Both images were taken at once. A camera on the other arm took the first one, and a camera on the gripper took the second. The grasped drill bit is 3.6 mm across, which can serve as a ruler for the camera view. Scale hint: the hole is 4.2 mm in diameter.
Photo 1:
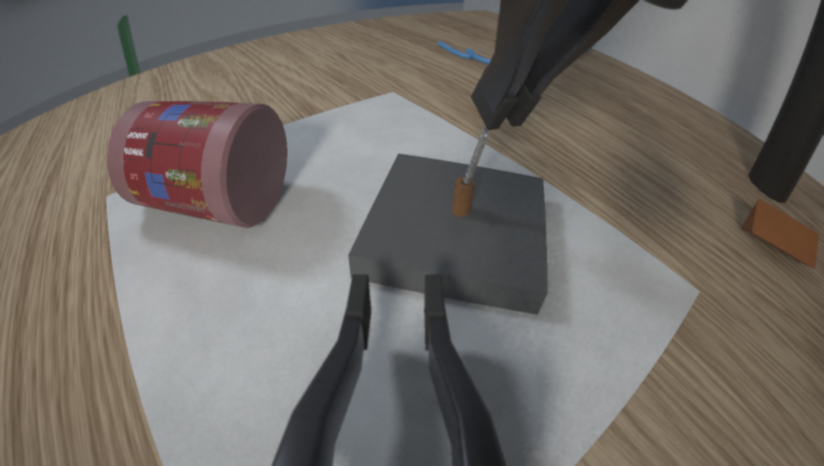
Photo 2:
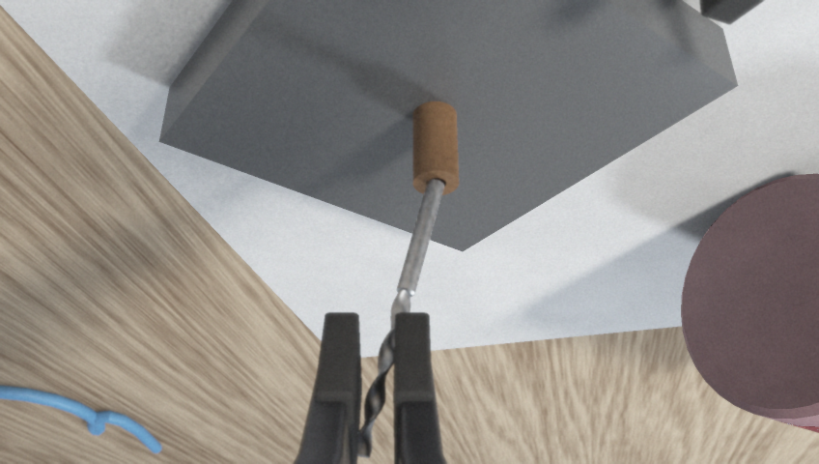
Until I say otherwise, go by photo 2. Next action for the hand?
Tilt the grasped drill bit's rear end 14 degrees to the right, pivoting on its leading end. Move the grasped drill bit 0.9 mm away from the viewer. Then guide it straight in.
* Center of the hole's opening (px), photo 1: (465, 182)
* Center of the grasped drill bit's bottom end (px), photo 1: (466, 182)
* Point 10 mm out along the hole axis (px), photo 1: (467, 164)
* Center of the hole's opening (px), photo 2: (436, 183)
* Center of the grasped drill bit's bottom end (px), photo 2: (436, 183)
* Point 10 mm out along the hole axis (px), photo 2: (436, 226)
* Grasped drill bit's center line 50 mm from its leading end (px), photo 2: (368, 422)
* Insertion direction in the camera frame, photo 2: [0.00, -0.87, 0.50]
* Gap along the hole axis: 0.5 mm
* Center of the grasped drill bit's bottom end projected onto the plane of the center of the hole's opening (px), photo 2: (436, 181)
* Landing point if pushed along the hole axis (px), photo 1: (466, 183)
